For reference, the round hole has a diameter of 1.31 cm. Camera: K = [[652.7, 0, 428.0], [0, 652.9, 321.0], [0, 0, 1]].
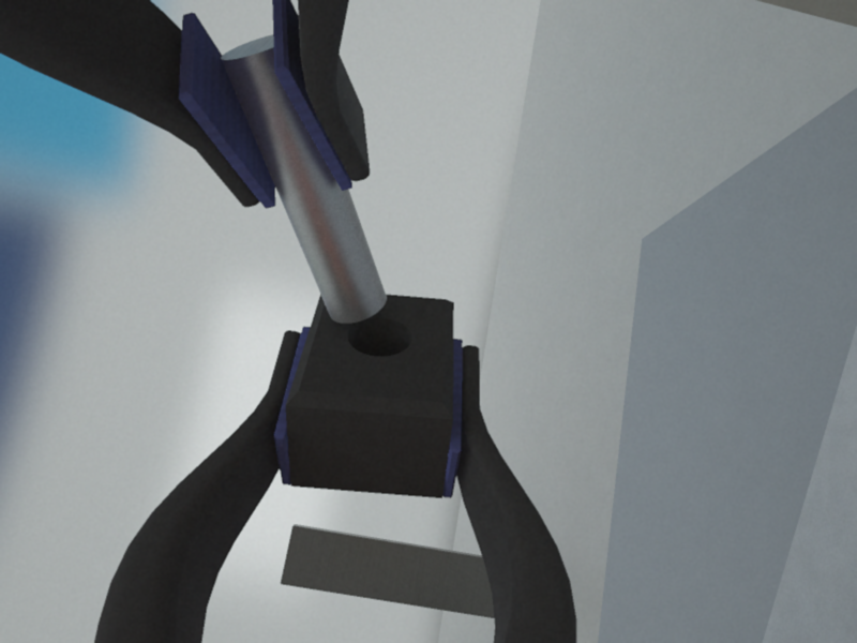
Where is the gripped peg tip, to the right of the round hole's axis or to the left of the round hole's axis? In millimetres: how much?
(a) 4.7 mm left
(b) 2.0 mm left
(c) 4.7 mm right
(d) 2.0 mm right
a
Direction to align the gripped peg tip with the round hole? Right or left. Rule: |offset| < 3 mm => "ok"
Right
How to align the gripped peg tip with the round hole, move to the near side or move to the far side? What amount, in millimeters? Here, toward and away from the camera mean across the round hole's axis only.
6.4 mm to the near side
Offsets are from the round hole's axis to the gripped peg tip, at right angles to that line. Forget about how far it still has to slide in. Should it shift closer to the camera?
Yes
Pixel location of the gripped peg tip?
[357, 304]
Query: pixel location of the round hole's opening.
[379, 336]
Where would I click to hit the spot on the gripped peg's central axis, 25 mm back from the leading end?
[316, 197]
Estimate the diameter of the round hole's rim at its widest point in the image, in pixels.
64
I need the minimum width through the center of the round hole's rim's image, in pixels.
39
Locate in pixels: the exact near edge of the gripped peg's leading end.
[356, 321]
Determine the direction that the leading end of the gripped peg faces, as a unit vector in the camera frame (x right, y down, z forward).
[0.25, 0.78, 0.57]
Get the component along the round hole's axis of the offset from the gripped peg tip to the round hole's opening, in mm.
3.3
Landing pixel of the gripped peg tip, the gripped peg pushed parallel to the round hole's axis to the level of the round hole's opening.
[357, 317]
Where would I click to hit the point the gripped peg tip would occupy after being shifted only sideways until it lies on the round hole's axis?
[380, 323]
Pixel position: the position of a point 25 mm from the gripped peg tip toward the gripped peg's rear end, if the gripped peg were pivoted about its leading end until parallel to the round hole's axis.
[359, 193]
